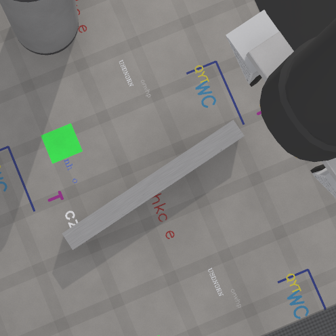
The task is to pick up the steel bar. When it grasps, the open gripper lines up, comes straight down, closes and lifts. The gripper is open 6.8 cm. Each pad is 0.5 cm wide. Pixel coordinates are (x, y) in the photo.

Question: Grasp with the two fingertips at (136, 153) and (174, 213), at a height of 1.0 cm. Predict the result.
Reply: It's held firmly, and lifts cleanly.
